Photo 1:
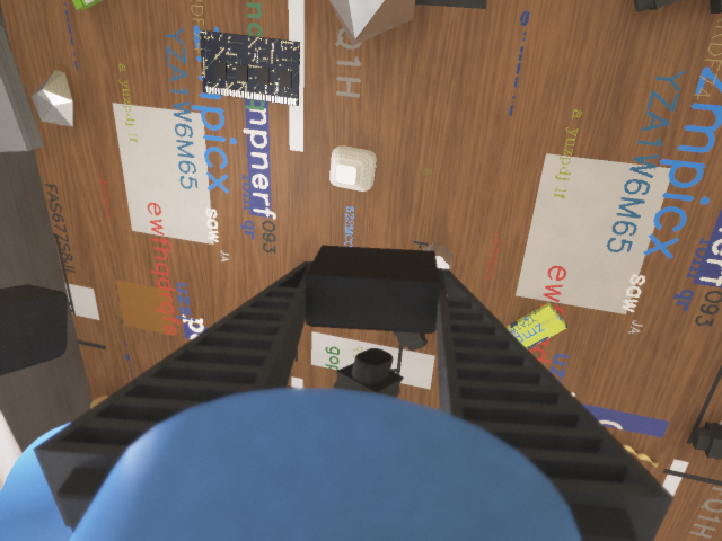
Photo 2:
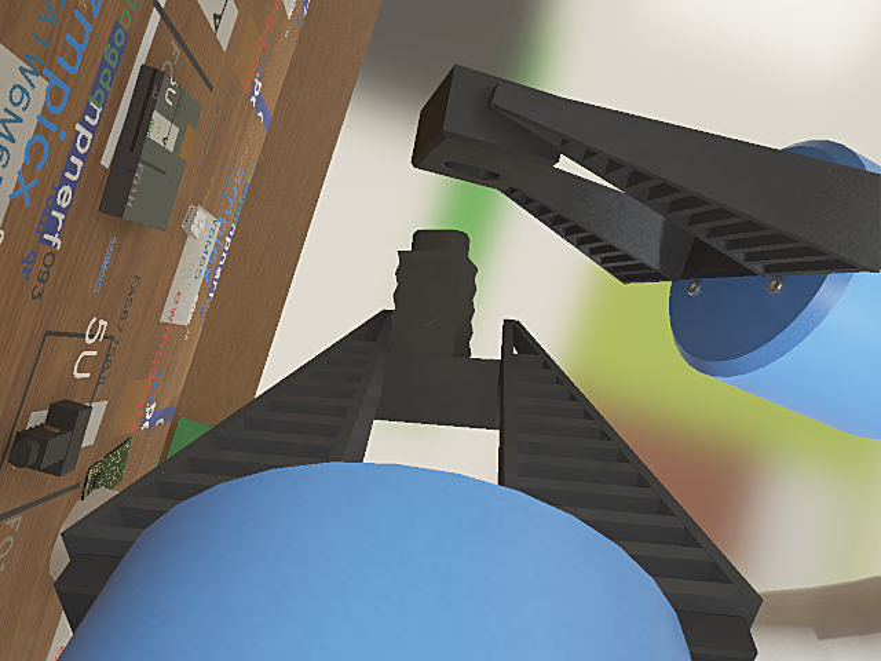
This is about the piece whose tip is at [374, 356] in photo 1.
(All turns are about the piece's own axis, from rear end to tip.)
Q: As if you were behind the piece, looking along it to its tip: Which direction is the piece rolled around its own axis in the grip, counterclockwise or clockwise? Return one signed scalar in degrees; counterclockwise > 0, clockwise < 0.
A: 14
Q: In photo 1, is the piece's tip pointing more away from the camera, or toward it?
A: Toward
